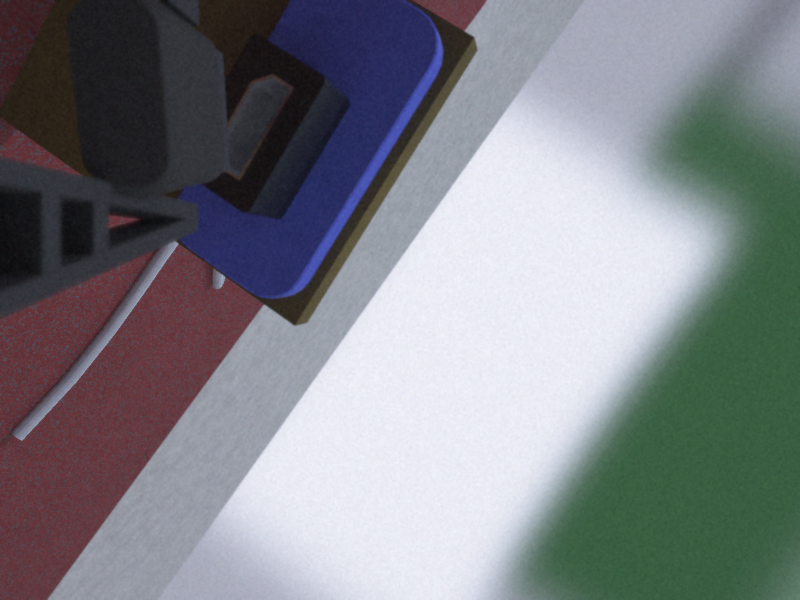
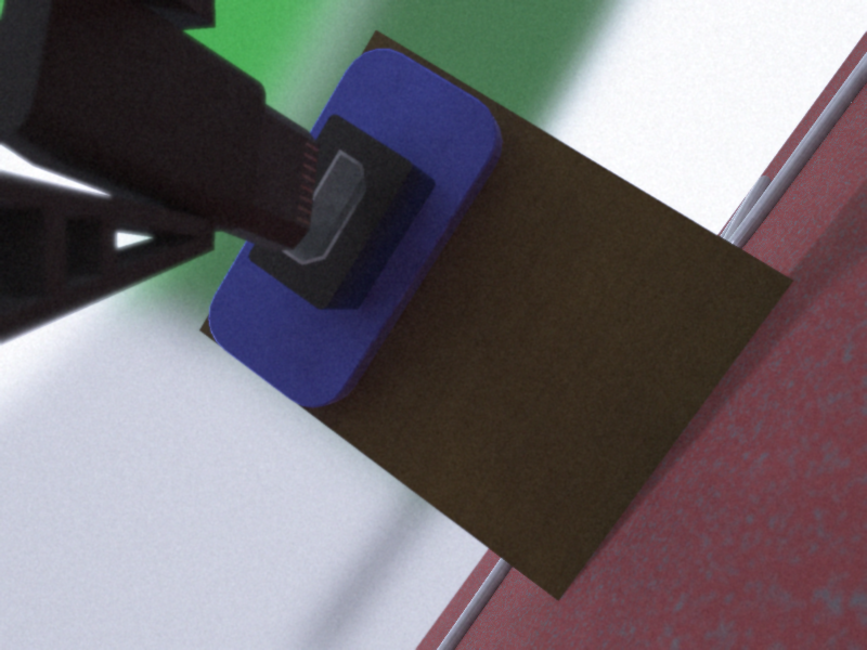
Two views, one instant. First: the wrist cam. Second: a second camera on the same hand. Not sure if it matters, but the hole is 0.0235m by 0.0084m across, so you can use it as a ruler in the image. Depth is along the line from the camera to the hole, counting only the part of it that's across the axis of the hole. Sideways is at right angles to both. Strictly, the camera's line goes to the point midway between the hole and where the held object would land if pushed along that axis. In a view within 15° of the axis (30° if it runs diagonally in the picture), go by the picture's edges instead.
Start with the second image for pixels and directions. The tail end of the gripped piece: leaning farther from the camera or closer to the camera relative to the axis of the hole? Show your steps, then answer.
If it were straight, the gripped piece would be seen about 27° from end-on
It's seen about 46° from end-on
Its tail end leans 46 - 27 = 19° farther from the camera, so its tip points closer to the camera
Answer: farther
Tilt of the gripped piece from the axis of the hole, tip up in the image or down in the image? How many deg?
5° down
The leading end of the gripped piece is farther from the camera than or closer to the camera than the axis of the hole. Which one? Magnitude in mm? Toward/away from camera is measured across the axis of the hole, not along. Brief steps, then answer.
The second image: tip at (298, 190), hole at (327, 212)
The first image: tip at (206, 113), hole at (249, 123)
Let g be the gap along the axis, d the offset away from the second image's camera, and s the offset downward in the second image
s ≈ -2.1 mm
In the second image it looks 6.4 mm out along the axis: 0.41 g + 0.91 d + 0.02 s = 6.4
In the first image it looks 8.6 mm out along the axis: 0.46 g - 0.88 d + 0.11 s = 8.6
Solving: g = 17.6 mm, d = -0.8 mm
Answer: 0.8 mm closer
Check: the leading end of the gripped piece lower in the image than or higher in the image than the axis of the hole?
higher
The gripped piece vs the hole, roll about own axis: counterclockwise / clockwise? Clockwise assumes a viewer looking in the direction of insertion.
counterclockwise
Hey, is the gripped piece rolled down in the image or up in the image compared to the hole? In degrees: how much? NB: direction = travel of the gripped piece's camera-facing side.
33° up
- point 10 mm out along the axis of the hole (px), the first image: (230, 113)
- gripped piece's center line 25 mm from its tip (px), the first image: (175, 106)
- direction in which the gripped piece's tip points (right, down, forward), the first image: [-0.07, -0.23, 0.97]
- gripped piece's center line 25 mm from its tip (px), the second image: (193, 136)
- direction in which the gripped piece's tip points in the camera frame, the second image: [0.50, 0.17, 0.85]
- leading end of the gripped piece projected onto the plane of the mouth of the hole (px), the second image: (334, 204)
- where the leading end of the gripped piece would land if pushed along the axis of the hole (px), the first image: (244, 131)
